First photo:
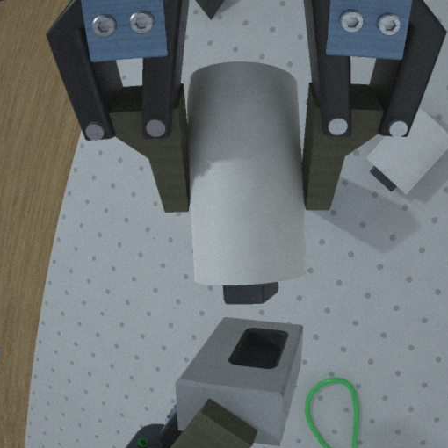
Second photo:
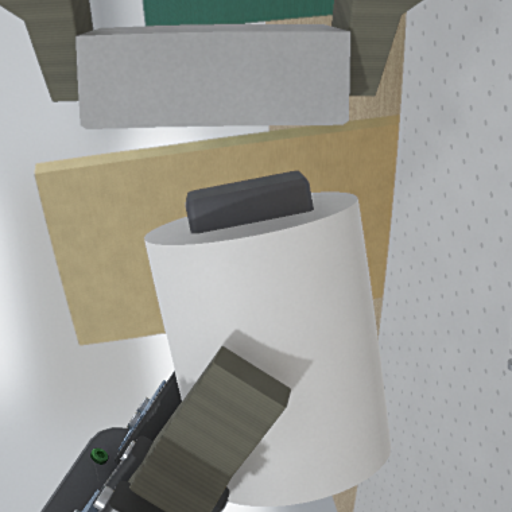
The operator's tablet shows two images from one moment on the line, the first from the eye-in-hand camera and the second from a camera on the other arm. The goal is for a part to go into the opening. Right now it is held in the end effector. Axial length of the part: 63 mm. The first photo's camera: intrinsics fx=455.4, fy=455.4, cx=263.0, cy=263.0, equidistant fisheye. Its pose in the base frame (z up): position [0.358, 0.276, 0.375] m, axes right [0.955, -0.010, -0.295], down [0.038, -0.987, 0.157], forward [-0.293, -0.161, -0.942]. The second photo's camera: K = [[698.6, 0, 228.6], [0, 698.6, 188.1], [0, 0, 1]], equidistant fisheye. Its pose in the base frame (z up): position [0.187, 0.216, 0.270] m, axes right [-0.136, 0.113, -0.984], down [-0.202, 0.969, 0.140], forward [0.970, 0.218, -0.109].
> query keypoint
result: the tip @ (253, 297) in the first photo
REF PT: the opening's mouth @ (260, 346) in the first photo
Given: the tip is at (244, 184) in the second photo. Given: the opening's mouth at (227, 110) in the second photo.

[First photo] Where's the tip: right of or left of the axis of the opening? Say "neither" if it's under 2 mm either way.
left

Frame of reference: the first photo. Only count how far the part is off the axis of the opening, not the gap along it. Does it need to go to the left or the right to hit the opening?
right

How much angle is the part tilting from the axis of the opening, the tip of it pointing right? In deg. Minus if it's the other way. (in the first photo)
4

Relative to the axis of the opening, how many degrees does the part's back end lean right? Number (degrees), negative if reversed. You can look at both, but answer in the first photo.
-4

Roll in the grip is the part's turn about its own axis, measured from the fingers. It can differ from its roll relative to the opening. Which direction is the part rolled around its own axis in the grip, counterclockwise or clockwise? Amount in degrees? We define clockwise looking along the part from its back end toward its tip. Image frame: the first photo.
clockwise, 15 degrees

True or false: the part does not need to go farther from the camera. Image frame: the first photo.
True

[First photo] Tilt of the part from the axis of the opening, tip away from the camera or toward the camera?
toward

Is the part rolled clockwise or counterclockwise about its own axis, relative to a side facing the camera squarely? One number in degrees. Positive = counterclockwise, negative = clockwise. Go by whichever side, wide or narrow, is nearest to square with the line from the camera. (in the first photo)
-14
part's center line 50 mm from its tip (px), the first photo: (244, 126)
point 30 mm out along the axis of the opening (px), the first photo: (263, 247)
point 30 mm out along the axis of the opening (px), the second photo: (228, 256)
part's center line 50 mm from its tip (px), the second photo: (287, 413)
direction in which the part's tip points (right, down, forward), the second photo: [-0.19, -0.97, -0.17]
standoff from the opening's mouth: 14.0 mm
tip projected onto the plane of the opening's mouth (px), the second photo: (244, 112)
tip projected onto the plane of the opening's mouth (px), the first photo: (252, 340)
